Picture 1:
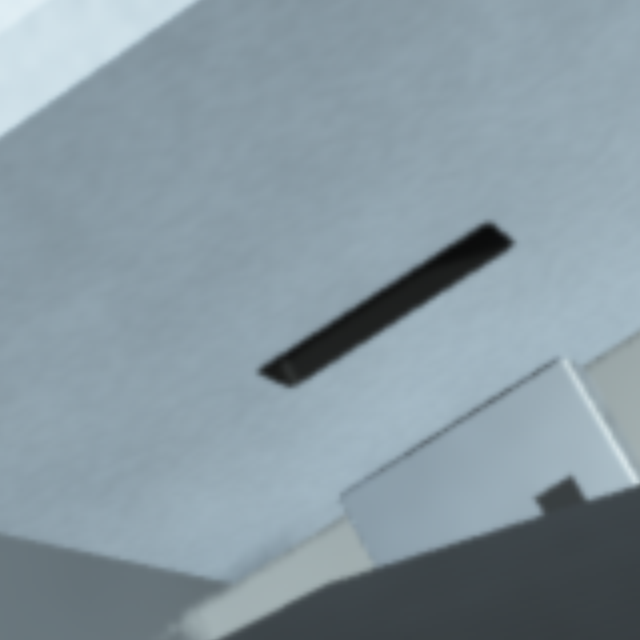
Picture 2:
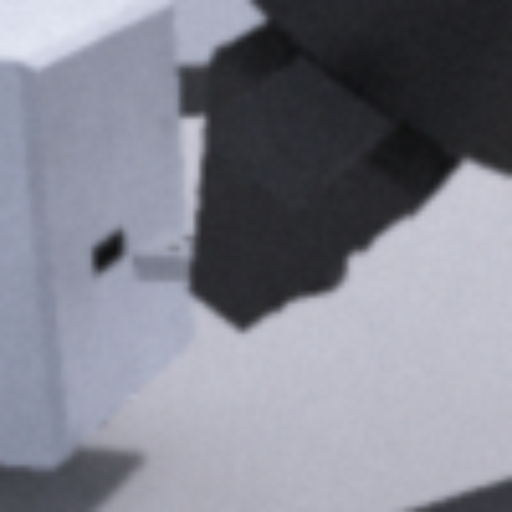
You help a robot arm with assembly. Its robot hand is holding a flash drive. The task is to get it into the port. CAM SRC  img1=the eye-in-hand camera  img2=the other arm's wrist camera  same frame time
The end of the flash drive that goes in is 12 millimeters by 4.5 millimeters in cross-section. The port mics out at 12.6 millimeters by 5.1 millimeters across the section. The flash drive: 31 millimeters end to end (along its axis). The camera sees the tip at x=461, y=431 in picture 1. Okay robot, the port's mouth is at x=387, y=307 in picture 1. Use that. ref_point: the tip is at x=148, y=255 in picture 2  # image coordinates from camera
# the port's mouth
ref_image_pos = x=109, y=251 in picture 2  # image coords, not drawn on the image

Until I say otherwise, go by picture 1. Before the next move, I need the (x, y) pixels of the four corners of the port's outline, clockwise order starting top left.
x=252, y=371, x=489, y=218, x=518, y=244, x=291, y=390
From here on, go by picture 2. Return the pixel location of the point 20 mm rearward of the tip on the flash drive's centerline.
x=268, y=262
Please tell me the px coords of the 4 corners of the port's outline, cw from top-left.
x=91, y=248, x=123, y=225, x=125, y=255, x=94, y=279
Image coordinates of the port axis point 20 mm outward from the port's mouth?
x=226, y=258
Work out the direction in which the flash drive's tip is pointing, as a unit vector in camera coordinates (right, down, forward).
[-0.94, -0.08, 0.33]
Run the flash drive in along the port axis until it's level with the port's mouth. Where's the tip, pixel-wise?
x=109, y=253
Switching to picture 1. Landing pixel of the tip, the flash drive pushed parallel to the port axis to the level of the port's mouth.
x=391, y=307
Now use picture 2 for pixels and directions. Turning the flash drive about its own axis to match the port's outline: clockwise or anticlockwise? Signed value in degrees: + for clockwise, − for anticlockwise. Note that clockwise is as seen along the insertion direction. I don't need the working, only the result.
0
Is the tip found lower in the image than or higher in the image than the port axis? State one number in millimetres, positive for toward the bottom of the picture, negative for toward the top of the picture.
0.2
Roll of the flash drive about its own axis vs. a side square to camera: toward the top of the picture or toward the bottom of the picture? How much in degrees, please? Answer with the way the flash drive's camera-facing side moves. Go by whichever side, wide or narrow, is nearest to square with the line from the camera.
Hard to tell from this view: somewhere between 0 degrees and 32 degrees down. I'd look again from closer, or from another side.
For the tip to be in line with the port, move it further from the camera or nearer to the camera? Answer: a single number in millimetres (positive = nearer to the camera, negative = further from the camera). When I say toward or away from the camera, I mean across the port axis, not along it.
0.2
